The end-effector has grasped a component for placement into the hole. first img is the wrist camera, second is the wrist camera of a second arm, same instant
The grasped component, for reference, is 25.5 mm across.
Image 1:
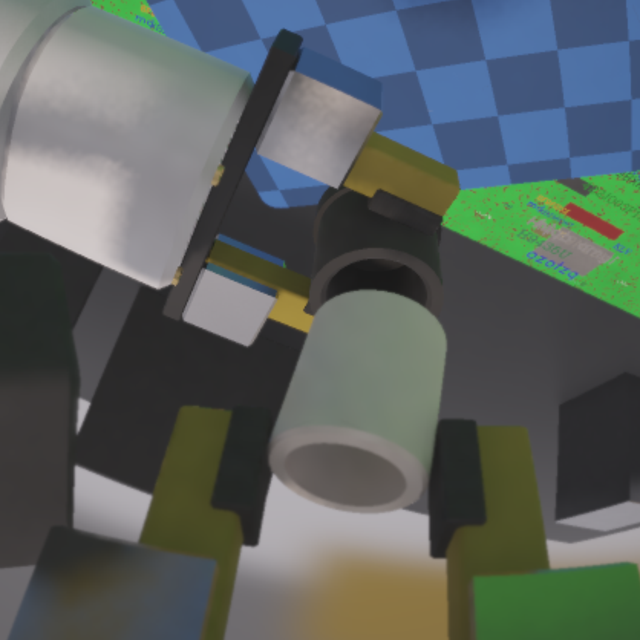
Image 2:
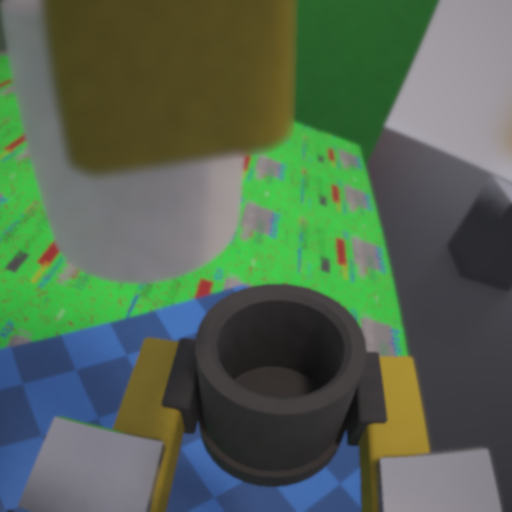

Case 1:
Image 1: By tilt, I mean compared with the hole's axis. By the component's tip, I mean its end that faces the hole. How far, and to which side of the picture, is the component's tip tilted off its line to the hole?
9° to the right

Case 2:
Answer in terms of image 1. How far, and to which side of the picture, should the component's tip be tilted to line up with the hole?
9° to the left

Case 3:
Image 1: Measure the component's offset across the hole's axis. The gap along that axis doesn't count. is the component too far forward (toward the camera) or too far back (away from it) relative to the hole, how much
too far forward, 22.5 mm

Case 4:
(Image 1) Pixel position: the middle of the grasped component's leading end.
[378, 341]

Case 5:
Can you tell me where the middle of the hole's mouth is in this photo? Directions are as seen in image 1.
[376, 300]

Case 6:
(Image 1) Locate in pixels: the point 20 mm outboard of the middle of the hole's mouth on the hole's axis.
[375, 360]

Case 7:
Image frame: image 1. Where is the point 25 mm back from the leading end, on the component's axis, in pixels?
[351, 452]

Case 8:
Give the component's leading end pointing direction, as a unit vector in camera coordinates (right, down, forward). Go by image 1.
[0.25, -0.52, 0.81]

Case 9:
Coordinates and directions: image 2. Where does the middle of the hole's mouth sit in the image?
[281, 340]

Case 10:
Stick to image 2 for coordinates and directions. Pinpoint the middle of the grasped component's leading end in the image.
[144, 209]

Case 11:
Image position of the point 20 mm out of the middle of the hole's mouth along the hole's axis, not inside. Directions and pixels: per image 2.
[290, 263]

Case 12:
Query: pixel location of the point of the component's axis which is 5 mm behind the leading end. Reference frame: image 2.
[140, 179]

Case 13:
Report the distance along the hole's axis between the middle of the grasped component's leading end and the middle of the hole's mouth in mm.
34.9 mm

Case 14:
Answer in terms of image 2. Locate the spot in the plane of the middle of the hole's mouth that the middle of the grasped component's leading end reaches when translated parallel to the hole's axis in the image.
[170, 368]

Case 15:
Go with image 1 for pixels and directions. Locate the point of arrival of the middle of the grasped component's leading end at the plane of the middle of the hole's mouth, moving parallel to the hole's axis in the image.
[379, 229]

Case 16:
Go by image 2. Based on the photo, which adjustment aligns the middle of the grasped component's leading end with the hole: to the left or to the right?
right

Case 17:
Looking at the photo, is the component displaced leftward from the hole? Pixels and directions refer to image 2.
Yes

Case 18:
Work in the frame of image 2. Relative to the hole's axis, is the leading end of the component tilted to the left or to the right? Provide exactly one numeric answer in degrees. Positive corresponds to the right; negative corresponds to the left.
-2

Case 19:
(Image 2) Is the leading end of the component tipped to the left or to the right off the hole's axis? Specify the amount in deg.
left, 2 degrees

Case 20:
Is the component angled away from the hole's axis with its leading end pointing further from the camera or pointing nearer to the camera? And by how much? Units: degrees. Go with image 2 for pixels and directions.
further, 8 degrees
